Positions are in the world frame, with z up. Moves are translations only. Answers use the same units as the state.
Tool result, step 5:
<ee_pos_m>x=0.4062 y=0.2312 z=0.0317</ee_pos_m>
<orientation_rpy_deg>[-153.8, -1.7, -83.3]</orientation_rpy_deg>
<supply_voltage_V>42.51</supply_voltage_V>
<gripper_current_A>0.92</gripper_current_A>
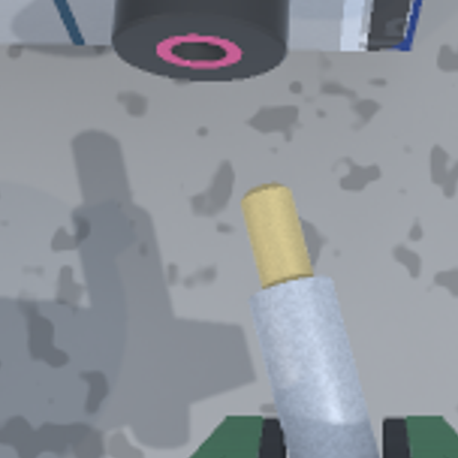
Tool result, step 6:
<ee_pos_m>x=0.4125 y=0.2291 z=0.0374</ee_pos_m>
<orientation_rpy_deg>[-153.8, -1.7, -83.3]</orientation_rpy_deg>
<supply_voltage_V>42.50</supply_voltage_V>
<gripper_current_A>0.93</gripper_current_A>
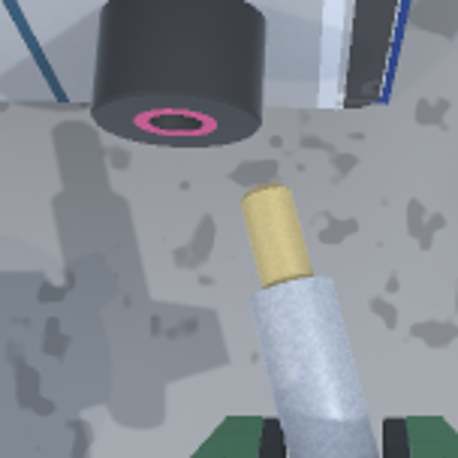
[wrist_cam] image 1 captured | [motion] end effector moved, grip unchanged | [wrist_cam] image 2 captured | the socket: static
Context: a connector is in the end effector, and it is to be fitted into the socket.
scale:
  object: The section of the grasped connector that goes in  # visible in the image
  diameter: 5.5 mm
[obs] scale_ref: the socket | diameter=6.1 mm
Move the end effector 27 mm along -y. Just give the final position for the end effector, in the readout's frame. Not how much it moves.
x=0.4125 y=0.2021 z=0.0374
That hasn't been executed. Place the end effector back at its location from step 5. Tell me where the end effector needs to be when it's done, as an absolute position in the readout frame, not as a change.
x=0.4062 y=0.2312 z=0.0317
